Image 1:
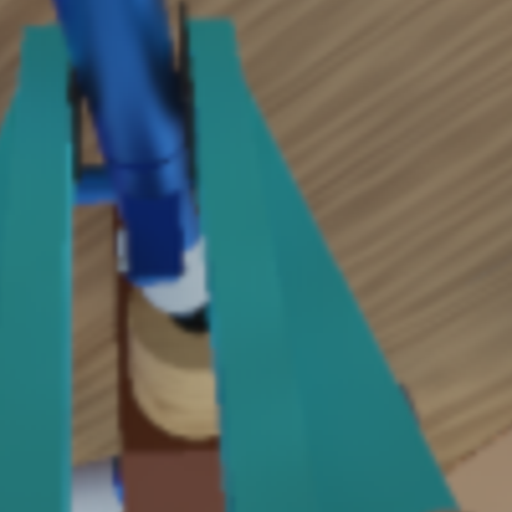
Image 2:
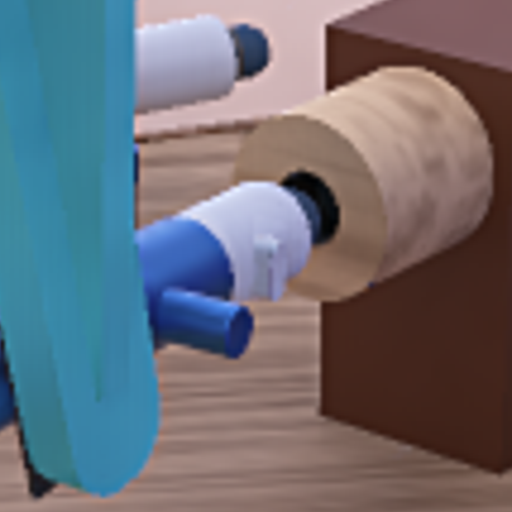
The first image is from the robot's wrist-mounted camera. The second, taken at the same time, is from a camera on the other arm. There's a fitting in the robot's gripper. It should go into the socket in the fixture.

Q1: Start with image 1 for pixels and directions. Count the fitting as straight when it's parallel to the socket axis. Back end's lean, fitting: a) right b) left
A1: b

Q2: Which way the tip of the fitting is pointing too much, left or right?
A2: It points too much to the right.

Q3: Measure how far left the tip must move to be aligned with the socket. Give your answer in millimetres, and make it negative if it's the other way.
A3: -1.4

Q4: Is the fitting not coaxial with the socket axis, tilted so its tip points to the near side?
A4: No

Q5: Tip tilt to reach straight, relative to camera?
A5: 5° toward the camera.

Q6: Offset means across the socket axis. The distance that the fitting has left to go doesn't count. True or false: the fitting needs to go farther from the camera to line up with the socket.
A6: True

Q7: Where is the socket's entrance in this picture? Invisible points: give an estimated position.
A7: (197, 310)

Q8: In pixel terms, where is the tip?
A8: (184, 299)

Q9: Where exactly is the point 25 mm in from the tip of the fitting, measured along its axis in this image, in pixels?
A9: (154, 177)

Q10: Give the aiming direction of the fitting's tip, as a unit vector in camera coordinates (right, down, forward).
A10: [0.16, 0.67, 0.73]

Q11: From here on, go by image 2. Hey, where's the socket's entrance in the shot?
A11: (308, 208)

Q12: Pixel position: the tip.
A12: (297, 216)

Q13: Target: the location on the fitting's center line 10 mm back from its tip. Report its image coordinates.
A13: (230, 249)

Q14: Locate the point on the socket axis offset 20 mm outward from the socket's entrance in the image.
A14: (145, 286)

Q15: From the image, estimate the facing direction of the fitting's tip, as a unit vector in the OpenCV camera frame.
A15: [0.58, -0.30, 0.76]

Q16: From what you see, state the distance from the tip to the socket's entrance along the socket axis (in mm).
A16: 3.2 mm

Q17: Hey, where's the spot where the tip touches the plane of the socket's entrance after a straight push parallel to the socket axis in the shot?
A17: (322, 205)

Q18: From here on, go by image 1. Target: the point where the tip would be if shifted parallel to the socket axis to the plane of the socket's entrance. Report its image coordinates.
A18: (184, 315)
